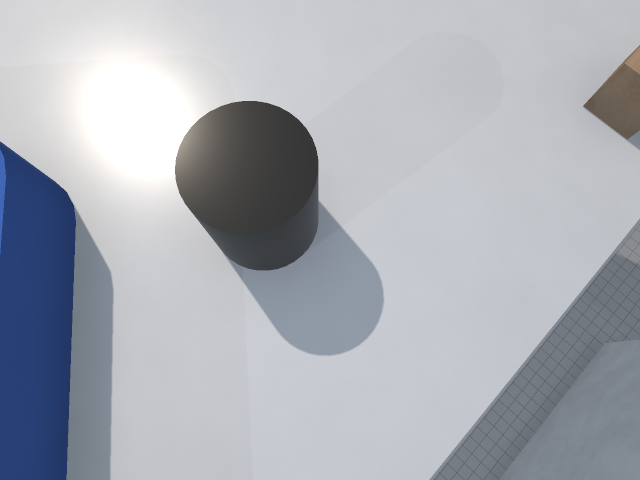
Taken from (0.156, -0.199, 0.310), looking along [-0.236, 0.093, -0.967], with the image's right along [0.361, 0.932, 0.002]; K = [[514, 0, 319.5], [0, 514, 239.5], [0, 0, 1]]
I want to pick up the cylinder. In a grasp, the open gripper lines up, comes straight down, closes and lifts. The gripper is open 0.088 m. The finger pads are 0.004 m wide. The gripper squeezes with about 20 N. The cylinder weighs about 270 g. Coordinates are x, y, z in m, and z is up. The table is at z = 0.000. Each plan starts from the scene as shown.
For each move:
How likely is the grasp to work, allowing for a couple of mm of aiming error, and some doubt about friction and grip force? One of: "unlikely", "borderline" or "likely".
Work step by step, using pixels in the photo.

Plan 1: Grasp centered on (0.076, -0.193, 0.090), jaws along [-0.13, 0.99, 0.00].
Open fingertips: (178, 243) and (352, 154)
Their height above the table: 0.090 m
Way in: clear.
Between the pads: nothing. They close 0.006 m short of it.
Answer: unlikely

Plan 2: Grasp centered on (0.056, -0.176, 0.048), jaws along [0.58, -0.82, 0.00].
Open fingertips: (245, 245) and (336, 119)
Their height above the table: 0.048 m
Way in: a finger hits the cylinder at (237, 228).
Answer: unlikely
